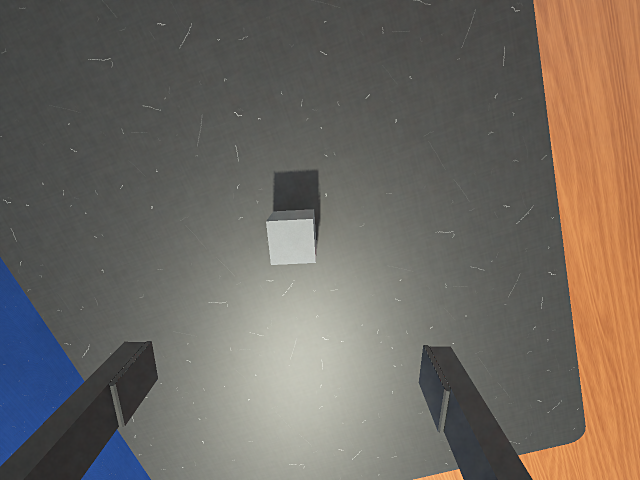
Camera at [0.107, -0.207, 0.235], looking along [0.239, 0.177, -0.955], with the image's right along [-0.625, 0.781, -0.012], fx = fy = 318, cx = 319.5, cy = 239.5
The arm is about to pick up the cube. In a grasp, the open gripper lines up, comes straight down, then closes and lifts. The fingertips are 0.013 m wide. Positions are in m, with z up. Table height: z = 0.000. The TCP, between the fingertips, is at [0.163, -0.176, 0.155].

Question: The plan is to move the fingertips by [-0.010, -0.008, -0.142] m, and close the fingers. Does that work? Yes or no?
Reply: Yes

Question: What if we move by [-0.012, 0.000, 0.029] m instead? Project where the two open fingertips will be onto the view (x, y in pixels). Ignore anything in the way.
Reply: [112, 416] and [503, 422]

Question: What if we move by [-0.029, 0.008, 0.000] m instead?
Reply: [231, 308] and [512, 312]

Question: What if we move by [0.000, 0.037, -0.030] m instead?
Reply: [271, 359] and [464, 362]

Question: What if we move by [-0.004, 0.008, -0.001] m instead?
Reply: [186, 361] and [447, 365]

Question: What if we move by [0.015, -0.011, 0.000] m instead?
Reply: [100, 371] and [360, 375]

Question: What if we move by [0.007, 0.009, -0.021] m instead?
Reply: [194, 347] and [408, 350]

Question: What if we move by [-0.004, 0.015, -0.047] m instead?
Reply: [243, 302] and [420, 304]
